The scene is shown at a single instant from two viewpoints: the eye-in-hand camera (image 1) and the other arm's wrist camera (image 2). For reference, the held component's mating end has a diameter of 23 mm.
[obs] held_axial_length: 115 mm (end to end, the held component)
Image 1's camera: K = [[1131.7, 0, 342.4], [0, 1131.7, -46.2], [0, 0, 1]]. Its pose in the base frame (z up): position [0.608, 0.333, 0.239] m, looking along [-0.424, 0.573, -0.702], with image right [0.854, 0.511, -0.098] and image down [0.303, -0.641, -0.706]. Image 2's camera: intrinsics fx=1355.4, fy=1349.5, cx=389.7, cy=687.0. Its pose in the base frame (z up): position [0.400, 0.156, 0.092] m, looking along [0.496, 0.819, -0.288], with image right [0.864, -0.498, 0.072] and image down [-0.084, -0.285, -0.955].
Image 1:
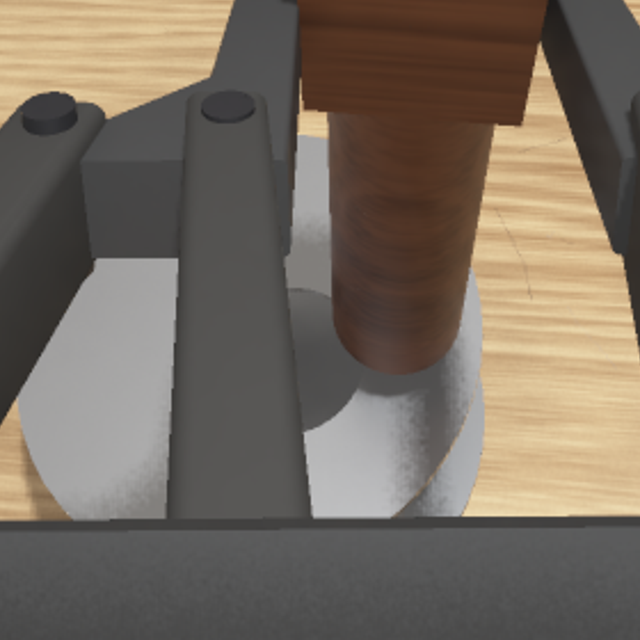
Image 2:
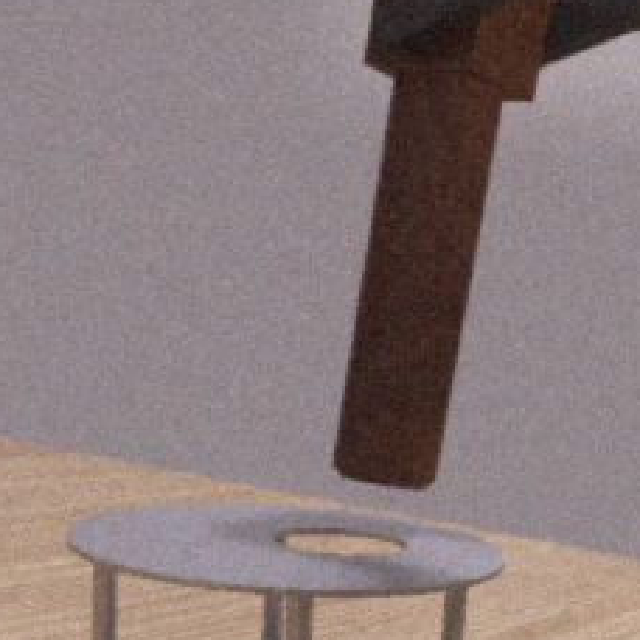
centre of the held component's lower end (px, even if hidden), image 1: (396, 315)
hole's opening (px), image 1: (288, 358)
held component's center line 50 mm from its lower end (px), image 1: (406, 169)
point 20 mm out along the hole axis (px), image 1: (273, 305)
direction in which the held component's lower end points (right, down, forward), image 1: [0.00, 0.67, 0.75]
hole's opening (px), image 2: (338, 540)
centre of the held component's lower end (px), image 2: (382, 482)
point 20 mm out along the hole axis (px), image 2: (344, 443)
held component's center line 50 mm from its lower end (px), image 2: (421, 247)
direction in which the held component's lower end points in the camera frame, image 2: [-0.17, 0.96, 0.23]
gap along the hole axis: 10.0 mm
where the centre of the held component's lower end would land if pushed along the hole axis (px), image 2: (378, 527)
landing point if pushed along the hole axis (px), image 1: (399, 341)
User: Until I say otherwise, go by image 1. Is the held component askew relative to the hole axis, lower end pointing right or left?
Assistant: left
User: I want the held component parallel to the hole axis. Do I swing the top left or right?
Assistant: left
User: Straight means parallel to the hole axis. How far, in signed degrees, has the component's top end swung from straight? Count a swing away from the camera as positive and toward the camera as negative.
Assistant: -4°
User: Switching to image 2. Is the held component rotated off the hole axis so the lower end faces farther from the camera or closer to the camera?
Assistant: closer
